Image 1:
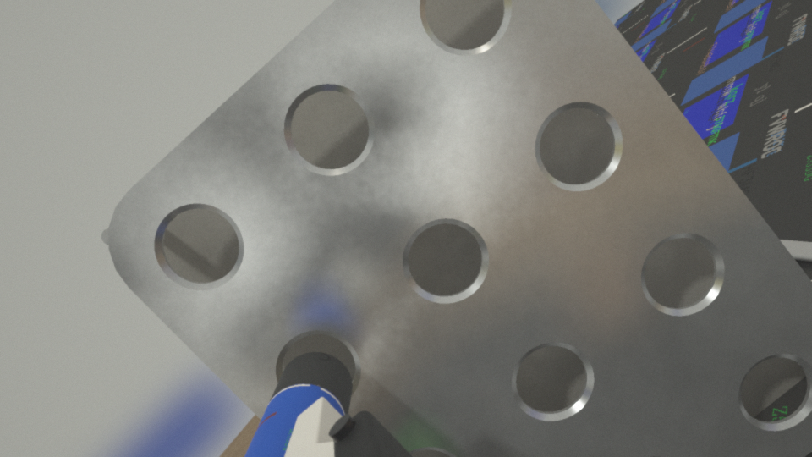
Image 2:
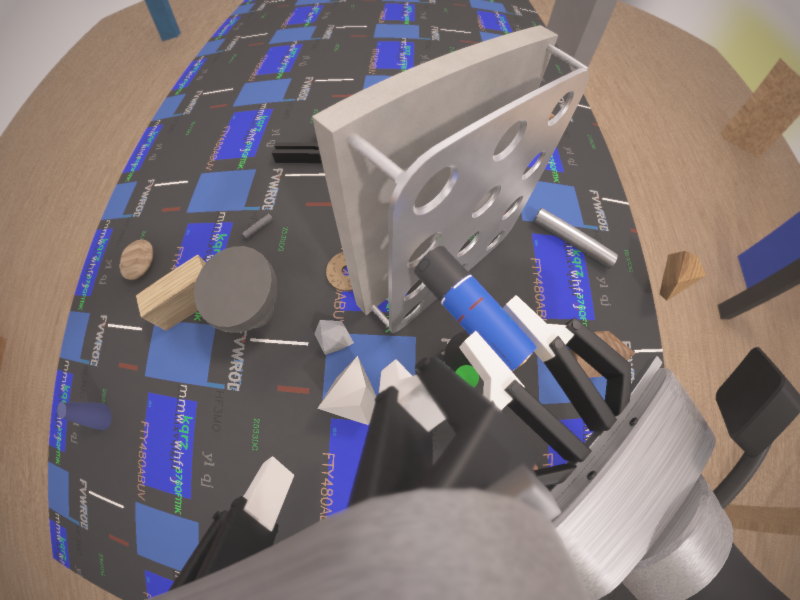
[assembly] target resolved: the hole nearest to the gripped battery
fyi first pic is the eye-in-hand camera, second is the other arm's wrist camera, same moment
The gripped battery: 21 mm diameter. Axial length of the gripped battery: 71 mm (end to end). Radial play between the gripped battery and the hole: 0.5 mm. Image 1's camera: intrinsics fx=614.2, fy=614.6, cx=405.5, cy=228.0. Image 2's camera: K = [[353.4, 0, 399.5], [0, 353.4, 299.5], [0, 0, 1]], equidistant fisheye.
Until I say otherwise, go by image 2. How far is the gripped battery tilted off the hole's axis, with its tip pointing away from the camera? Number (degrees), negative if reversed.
1.1
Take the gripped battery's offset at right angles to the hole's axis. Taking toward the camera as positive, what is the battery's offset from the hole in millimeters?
-0.9 mm
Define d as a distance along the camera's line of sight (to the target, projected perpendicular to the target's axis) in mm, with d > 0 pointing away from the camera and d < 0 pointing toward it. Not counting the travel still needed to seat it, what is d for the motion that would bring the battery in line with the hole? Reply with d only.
-0.9
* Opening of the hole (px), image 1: (318, 371)
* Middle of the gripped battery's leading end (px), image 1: (316, 385)
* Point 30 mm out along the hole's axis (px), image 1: (306, 418)
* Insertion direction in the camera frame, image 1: [-0.04, -0.16, 0.99]
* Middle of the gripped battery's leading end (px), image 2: (429, 259)
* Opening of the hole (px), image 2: (425, 250)
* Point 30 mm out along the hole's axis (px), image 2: (466, 290)
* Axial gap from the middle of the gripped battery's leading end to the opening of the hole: 4.7 mm
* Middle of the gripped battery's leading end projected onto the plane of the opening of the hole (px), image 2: (422, 253)
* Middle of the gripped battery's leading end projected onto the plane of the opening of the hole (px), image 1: (318, 378)
